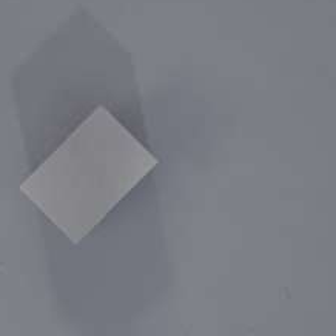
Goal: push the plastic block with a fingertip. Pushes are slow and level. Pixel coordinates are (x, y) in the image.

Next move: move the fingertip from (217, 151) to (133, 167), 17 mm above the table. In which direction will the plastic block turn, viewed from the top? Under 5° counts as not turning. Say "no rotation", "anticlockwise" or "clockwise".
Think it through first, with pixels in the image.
In the image, it goes mostly left.
The center of mass is at (90, 175).
The push's line passes through the center of mass.
Pushing left, through the center of mass, slides it with almost no turn.
Answer: no rotation
